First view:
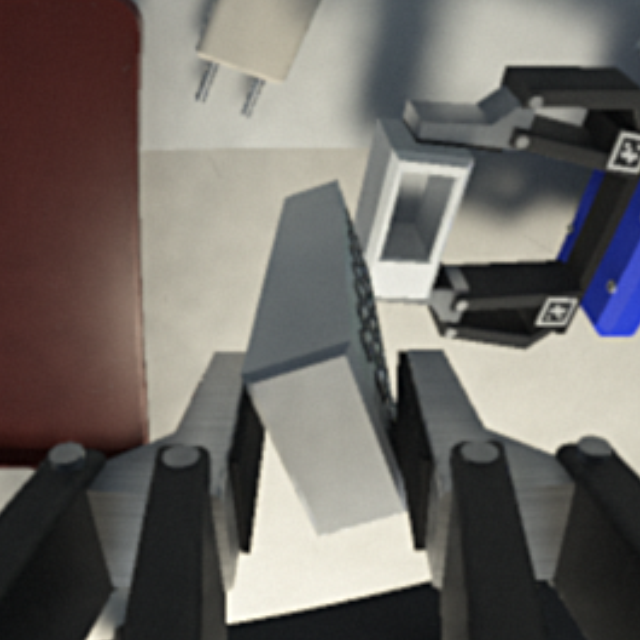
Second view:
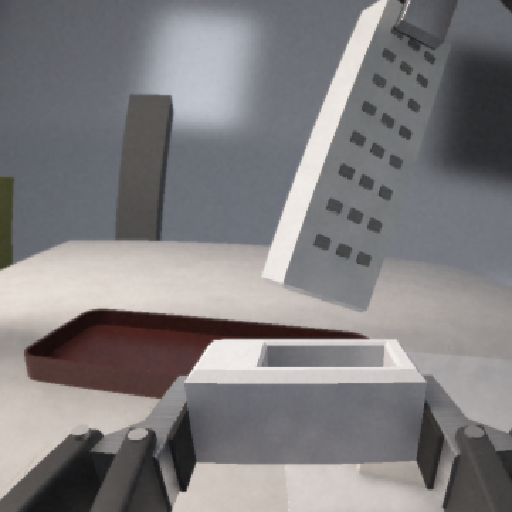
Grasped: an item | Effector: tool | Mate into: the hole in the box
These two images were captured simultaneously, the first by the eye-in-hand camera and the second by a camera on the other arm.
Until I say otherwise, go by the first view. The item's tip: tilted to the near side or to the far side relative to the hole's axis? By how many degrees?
Far side, 21 degrees
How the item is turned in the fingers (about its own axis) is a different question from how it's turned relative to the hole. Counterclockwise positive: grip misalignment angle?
+18°
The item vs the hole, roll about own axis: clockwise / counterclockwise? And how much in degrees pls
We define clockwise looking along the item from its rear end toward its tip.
Counterclockwise, 27 degrees
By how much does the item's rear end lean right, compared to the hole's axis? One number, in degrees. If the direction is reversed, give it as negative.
-1
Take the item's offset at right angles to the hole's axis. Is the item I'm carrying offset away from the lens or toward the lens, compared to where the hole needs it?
It's offset toward the lens.
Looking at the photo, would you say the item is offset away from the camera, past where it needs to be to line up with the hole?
No
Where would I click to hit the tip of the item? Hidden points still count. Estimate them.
(328, 236)
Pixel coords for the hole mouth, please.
(417, 219)
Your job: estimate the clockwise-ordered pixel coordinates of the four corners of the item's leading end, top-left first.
(290, 198), (334, 184), (365, 273), (323, 287)
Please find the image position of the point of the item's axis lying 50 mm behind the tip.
(329, 294)
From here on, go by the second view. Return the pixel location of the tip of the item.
(313, 297)
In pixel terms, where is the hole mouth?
(328, 353)
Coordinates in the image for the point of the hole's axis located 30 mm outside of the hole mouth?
(330, 239)
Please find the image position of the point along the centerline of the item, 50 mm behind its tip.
(359, 161)
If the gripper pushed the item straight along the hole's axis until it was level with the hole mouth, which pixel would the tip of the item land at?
(313, 321)
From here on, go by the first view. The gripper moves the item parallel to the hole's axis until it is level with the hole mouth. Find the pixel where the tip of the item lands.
(325, 221)
